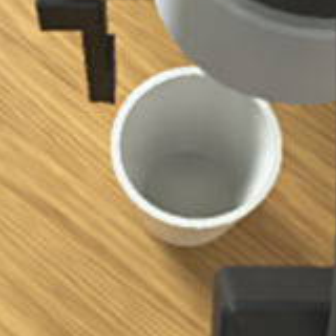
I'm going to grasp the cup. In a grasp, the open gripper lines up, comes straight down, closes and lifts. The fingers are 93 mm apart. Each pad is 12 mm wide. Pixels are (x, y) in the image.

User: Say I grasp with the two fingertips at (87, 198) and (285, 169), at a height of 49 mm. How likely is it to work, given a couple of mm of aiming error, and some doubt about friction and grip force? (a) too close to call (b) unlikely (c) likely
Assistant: c
